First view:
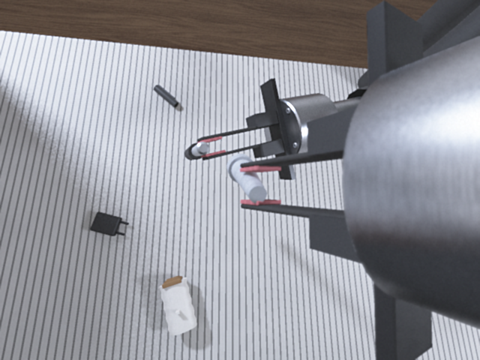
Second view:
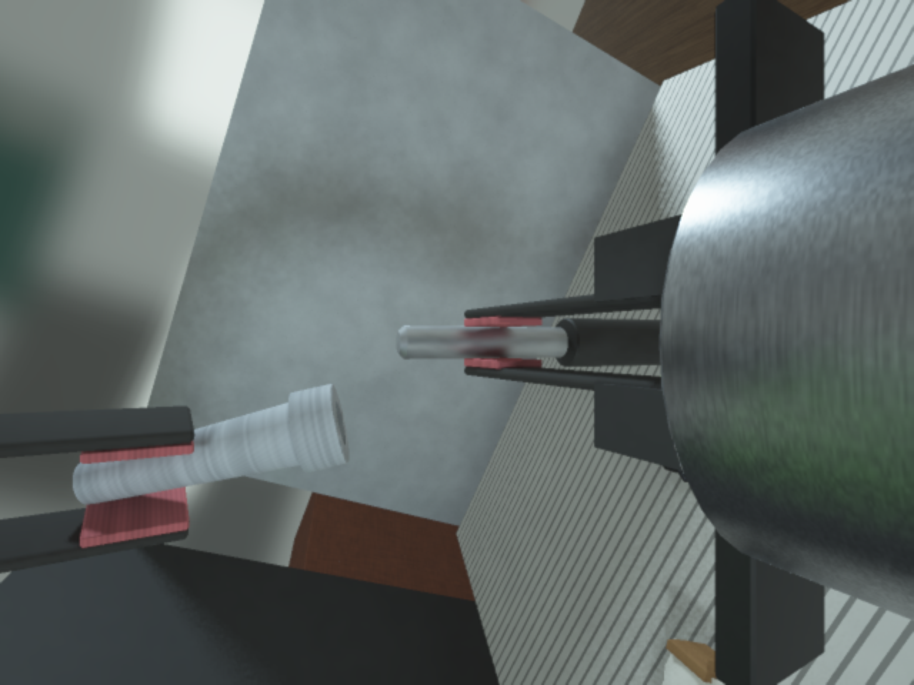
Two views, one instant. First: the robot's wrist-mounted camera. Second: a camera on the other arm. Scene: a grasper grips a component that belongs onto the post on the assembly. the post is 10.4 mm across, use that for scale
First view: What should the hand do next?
Swing the component's tail end 5° right and 14° up in the image, pivoting on its leading end. Shift the component 25.2 mm left and 14.5 mm up in the image. Then push it straight on.
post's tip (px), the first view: (203, 148)
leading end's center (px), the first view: (240, 166)
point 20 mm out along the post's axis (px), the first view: (206, 146)
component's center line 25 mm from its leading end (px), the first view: (246, 176)
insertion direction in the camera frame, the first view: [-0.26, -0.07, 0.96]
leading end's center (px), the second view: (340, 422)
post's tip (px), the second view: (398, 342)
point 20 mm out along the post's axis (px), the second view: (330, 342)
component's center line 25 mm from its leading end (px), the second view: (236, 447)
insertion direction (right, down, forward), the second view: [0.95, 0.00, 0.32]
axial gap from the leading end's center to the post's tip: 18.9 mm
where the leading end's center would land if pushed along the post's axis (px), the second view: (414, 418)
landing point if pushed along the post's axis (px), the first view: (234, 166)
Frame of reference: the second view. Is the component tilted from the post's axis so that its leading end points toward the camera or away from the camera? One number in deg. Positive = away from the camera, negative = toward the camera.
-10
